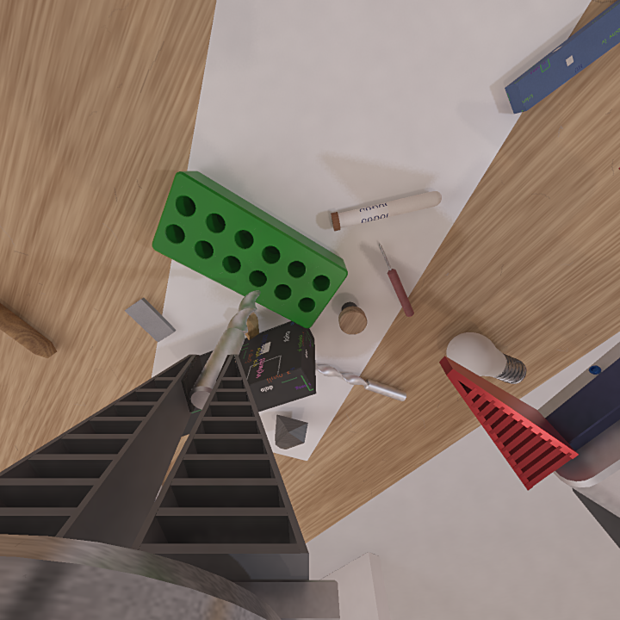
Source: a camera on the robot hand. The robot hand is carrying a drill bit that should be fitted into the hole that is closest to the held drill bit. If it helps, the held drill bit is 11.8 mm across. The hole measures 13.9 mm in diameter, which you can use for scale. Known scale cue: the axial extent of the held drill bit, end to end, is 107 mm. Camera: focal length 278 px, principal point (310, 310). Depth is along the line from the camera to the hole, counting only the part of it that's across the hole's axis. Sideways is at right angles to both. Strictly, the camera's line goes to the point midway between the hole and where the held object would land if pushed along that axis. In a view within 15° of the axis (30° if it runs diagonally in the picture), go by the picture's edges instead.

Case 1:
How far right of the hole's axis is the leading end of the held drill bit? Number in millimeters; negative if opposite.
2.1
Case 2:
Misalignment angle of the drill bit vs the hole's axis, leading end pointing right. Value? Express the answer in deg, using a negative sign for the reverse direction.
1
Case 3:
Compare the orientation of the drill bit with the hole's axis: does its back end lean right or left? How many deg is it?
1° left
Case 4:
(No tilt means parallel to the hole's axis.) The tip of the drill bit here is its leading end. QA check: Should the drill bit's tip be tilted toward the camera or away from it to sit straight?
The tip should be tilted 2° toward the camera.
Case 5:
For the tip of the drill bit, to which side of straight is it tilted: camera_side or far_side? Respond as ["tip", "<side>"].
["tip", "far_side"]
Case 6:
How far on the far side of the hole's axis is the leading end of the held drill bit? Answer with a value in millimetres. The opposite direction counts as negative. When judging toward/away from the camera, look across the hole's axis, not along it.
3.6
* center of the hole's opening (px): (258, 278)
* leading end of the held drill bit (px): (253, 295)
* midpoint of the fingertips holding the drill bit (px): (216, 369)
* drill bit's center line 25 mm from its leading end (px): (247, 309)
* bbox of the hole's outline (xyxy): [249, 270, 266, 286]
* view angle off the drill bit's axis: 25°
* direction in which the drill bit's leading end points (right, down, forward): [0.00, -0.42, 0.91]
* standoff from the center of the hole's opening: 22.2 mm
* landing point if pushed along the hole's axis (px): (258, 283)
